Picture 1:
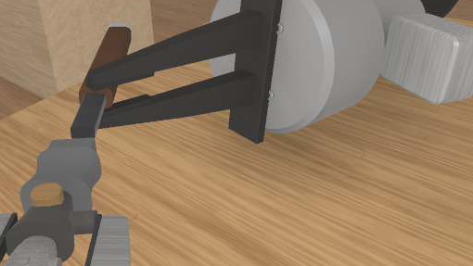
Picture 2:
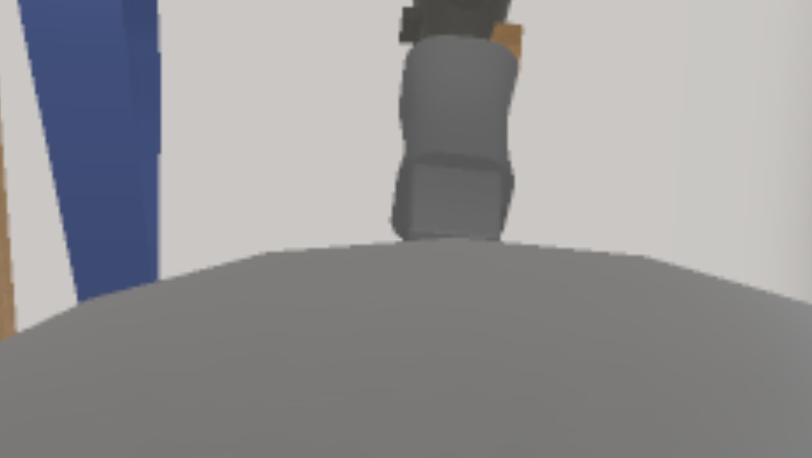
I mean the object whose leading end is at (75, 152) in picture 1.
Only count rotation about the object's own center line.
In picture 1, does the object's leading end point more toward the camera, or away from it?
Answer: Away
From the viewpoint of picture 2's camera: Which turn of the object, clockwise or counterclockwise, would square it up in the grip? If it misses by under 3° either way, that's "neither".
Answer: Counterclockwise
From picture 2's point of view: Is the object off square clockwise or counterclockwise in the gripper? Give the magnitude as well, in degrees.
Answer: Clockwise, 5°
